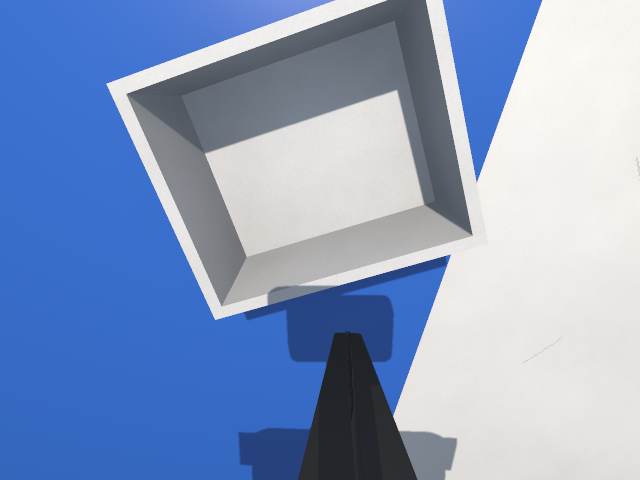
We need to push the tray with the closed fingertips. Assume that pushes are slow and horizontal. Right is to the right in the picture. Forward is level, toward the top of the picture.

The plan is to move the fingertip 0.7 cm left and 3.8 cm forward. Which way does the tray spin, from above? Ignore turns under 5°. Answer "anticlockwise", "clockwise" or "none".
none

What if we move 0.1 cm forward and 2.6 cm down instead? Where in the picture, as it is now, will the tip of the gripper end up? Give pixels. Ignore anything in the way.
[343, 300]

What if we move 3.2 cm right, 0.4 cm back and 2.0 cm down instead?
[423, 319]

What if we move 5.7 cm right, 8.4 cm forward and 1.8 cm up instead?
[594, 84]

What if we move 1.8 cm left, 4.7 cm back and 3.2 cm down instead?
[303, 384]

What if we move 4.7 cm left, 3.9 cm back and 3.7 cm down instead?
[243, 363]

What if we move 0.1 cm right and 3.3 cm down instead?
[346, 295]
